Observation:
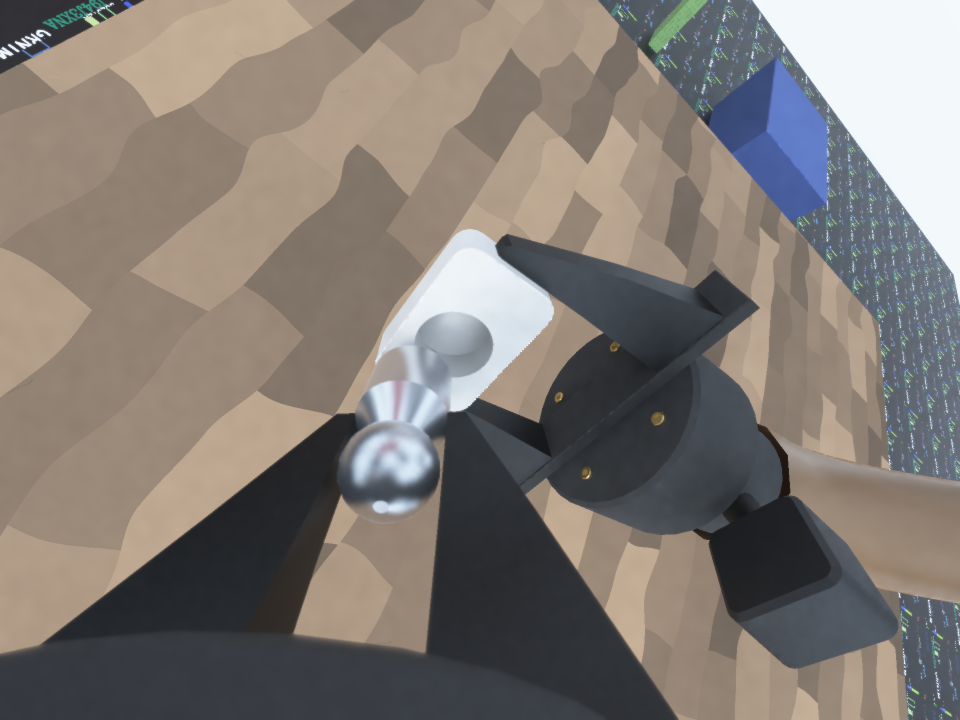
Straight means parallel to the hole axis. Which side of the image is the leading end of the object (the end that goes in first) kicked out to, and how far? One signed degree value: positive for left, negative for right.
-2°
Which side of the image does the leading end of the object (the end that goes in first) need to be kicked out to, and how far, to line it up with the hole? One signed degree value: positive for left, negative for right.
2°
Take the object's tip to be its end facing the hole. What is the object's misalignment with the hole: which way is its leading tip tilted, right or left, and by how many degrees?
Right, 2 degrees
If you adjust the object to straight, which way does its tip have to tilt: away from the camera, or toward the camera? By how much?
Toward the camera, 10 degrees
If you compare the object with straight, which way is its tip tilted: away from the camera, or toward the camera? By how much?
Away from the camera, 10 degrees
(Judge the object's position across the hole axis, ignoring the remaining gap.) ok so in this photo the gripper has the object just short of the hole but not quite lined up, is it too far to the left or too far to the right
too far to the left
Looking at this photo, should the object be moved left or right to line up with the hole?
It should be moved right.
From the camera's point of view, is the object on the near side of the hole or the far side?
The far side.
